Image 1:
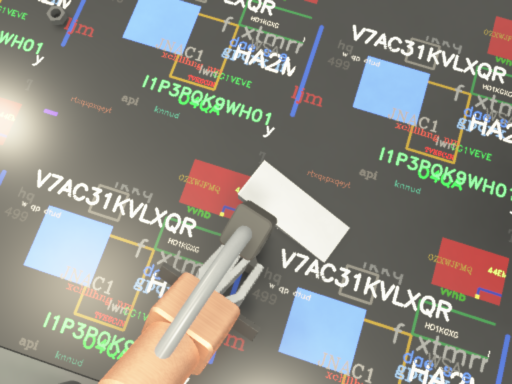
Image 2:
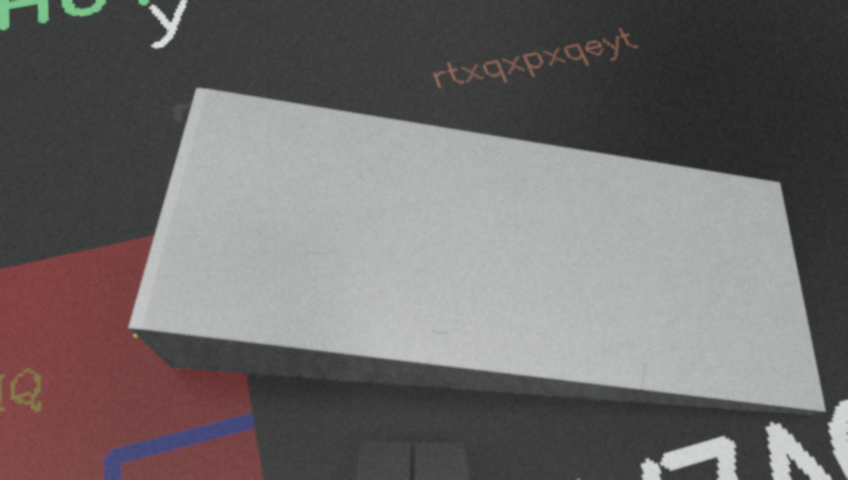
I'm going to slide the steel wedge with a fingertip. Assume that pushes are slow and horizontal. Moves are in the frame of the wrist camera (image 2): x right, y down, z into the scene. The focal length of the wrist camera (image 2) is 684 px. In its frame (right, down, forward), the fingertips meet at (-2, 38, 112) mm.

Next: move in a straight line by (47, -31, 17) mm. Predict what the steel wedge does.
It slides, and turns counterclockwise by about 20° (seen from above).
